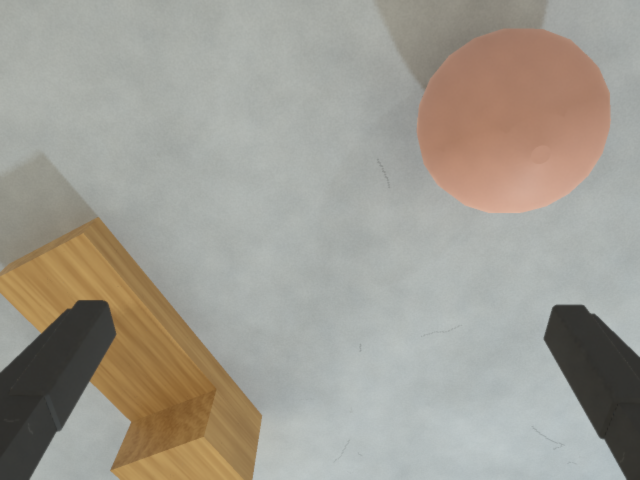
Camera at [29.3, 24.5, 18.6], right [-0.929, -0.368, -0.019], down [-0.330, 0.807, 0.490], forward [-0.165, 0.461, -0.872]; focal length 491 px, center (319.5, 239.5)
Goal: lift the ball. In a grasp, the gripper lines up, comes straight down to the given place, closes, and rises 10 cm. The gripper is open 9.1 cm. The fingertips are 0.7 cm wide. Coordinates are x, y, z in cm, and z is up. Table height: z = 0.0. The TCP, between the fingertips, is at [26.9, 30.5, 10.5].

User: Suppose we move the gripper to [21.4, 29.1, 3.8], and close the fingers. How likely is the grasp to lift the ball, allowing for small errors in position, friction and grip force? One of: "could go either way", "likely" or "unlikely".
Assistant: unlikely

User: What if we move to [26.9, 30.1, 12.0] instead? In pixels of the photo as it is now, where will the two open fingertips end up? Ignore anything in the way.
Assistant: [83, 356] and [594, 362]

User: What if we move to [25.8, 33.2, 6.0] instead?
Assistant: [187, 300] and [472, 303]

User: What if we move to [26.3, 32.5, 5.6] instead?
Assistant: [181, 273] and [469, 276]

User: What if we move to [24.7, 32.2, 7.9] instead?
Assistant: [218, 328] and [546, 331]

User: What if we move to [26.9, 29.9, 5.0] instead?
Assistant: [186, 189] and [488, 190]

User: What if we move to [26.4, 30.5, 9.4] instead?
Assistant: [153, 296] and [547, 299]

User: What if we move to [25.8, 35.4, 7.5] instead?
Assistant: [157, 383] and [447, 386]
